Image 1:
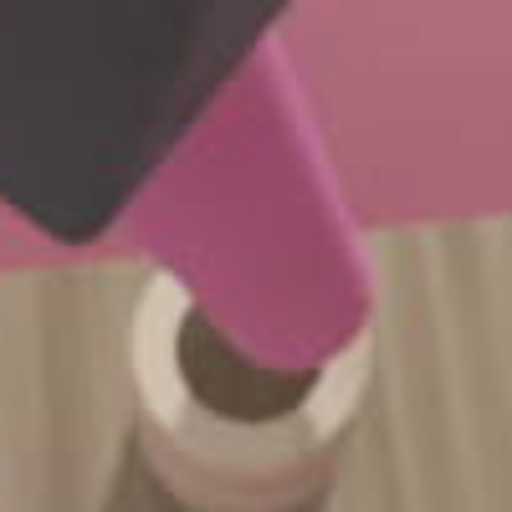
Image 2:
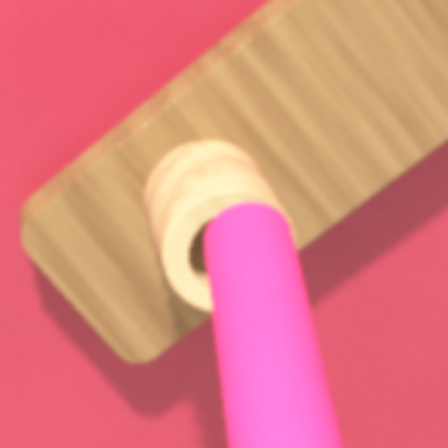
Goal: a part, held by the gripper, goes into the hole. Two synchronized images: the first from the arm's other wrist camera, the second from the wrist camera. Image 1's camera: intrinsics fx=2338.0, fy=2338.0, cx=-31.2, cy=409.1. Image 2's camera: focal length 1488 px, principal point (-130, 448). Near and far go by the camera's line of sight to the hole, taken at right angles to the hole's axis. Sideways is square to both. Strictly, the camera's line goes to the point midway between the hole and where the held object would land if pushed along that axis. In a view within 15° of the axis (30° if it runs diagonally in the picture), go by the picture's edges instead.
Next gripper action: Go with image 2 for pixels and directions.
Swing the part's rear end 7° to the right and 6° nearer to the camera, pivoting on its tip. Shift the part 3.0 mm to the left and 3.1 mm further from the camera. Then push it straight in.
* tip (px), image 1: (293, 293)
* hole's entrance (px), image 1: (250, 348)
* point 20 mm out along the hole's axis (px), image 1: (257, 290)
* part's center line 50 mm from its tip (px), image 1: (210, 163)
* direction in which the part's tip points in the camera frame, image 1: [0.23, 0.10, 0.97]
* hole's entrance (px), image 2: (230, 252)
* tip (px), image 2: (247, 241)
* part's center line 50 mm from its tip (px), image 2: (282, 431)
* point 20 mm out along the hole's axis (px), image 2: (252, 298)
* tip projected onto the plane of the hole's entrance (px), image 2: (239, 226)
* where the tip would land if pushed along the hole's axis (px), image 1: (289, 314)
